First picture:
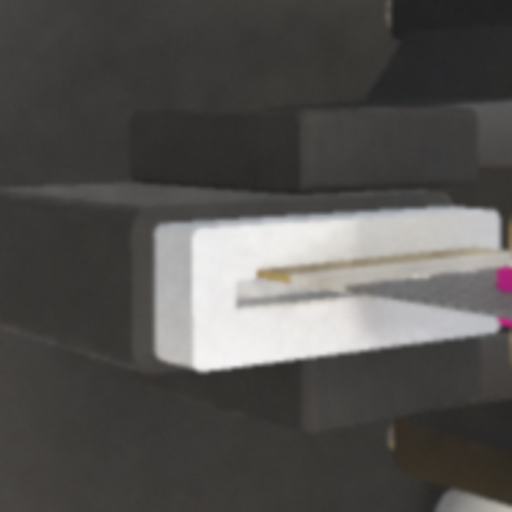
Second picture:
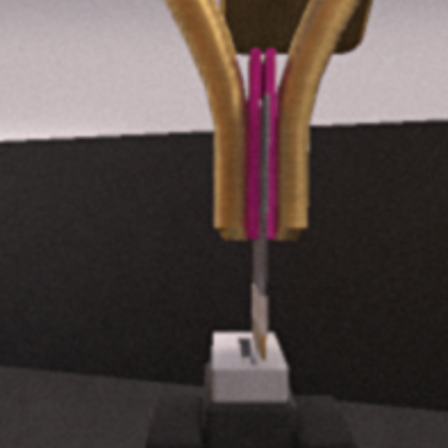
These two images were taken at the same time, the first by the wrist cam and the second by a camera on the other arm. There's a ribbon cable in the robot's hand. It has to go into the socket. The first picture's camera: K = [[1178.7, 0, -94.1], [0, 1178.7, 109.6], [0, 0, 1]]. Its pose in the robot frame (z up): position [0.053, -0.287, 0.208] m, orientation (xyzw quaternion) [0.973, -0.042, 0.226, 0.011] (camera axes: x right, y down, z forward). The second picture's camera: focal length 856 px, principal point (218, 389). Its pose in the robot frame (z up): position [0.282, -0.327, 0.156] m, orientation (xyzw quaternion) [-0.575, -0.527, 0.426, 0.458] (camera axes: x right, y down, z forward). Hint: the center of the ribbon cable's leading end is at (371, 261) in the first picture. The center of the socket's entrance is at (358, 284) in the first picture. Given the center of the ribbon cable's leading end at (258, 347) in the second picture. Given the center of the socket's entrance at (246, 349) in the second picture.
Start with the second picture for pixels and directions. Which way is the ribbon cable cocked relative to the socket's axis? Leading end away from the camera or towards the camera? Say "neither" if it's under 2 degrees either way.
neither

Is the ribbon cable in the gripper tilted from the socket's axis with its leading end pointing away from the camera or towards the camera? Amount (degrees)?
towards, 1 degree

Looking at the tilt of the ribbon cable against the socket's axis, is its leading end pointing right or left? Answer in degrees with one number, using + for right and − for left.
0

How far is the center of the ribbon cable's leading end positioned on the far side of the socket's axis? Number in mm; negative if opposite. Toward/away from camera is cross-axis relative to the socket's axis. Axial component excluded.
-1

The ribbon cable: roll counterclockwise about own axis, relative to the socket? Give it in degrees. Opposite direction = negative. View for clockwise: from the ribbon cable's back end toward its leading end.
+1
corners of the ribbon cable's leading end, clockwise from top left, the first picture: (259, 268), (472, 246), (473, 255), (259, 277)
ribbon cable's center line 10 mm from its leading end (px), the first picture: (466, 274)
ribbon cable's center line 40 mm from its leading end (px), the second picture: (262, 108)
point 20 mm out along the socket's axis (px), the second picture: (247, 233)
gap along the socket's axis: 0 mm
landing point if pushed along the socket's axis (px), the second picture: (258, 350)
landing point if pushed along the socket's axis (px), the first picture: (367, 261)
